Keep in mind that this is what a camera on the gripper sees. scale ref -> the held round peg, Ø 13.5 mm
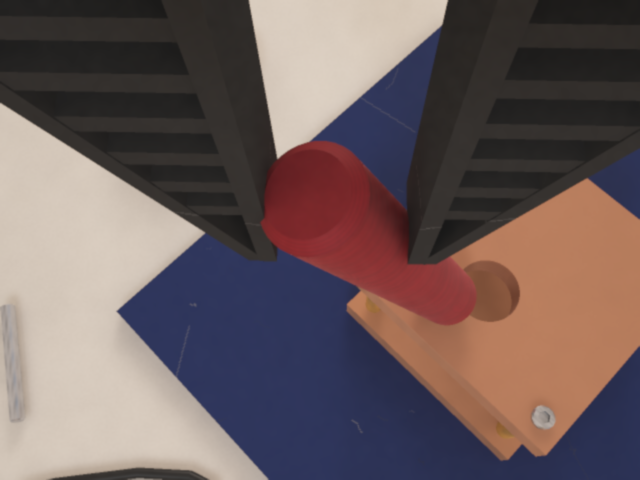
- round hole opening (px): (487, 290)
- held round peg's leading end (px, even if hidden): (447, 296)
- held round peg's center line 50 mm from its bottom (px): (391, 255)
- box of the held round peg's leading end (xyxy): [426, 274, 470, 318]
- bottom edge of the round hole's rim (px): (490, 321)
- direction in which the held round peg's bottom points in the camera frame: [0.35, 0.20, 0.92]
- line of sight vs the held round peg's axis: 13°
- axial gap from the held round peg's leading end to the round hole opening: 2.0 mm
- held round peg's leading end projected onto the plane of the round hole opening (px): (446, 299)

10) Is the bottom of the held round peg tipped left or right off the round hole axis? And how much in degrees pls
right, 20°

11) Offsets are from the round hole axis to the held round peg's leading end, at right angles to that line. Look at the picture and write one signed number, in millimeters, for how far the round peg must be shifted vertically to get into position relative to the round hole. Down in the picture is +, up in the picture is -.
-2.0 mm

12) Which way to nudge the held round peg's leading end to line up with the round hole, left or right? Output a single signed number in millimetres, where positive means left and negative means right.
-9.8

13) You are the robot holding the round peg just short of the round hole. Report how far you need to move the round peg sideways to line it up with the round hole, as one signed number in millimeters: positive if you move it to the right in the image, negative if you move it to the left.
+9.8 mm

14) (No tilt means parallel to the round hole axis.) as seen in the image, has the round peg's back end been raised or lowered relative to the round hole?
it's been lowered.
